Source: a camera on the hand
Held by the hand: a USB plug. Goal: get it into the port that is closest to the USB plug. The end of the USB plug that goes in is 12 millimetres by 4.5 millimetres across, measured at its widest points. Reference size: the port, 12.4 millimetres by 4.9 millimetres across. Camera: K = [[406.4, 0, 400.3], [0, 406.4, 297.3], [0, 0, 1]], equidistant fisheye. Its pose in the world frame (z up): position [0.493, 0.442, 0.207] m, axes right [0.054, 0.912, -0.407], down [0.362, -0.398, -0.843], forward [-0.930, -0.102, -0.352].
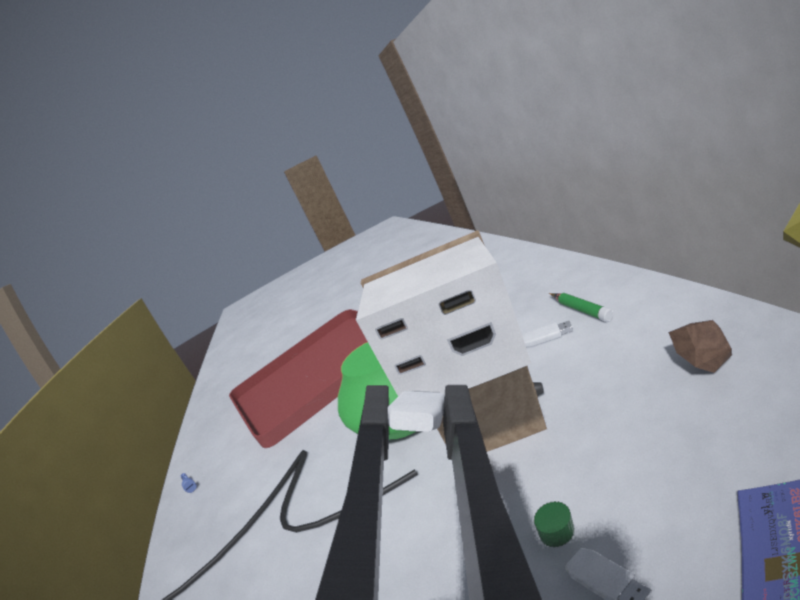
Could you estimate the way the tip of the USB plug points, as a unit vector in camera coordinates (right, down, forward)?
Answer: [0.16, 0.07, 0.98]
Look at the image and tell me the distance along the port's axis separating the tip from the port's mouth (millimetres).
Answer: 22
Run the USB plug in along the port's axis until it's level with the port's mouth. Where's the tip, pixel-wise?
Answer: (423, 367)
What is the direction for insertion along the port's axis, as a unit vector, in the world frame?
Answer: [-1.00, 0.06, 0.00]
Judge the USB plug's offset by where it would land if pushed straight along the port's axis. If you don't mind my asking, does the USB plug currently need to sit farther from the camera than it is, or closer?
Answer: closer
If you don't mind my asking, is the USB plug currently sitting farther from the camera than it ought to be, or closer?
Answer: farther
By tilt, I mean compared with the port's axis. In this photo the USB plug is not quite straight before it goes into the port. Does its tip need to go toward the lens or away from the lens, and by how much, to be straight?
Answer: Toward the lens, 27°
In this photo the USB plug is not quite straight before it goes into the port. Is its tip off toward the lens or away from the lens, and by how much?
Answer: Away from the lens, 27°
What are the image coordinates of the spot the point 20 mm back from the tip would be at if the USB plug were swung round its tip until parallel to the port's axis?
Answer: (428, 427)
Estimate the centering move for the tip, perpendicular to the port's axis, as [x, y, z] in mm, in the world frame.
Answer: [-0.3, -5.1, 3.8]
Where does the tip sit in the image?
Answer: (426, 396)
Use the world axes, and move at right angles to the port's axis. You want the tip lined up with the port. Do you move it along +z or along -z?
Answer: +z
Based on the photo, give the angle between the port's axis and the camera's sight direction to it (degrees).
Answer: 32
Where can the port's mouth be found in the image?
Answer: (410, 365)
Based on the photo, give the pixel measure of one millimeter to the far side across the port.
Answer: 1.8
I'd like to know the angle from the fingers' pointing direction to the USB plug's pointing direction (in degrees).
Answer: 28
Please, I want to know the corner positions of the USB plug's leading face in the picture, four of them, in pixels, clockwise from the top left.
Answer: (411, 390), (440, 391), (440, 402), (411, 400)
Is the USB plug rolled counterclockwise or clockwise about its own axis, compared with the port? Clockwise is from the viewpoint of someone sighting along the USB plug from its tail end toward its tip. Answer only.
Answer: clockwise
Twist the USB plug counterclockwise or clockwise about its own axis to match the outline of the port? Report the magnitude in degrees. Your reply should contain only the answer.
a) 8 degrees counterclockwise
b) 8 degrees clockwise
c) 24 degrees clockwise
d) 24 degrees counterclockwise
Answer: d
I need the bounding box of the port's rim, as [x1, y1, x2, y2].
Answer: [395, 356, 424, 373]
